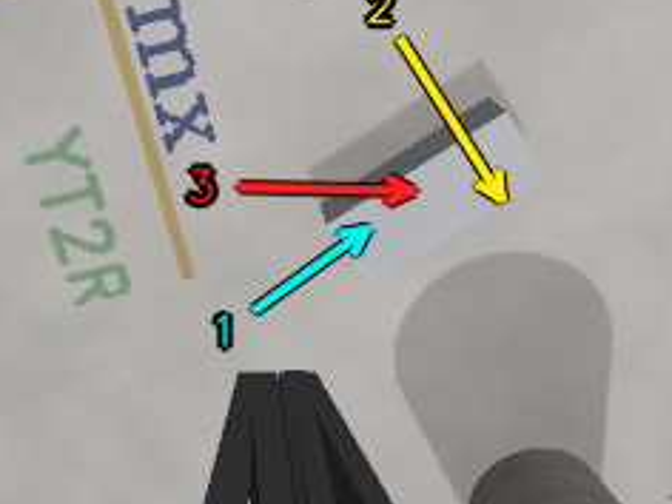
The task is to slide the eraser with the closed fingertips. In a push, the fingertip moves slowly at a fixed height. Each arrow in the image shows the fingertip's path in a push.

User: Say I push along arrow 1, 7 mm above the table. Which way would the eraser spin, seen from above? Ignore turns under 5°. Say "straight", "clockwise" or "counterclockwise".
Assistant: straight
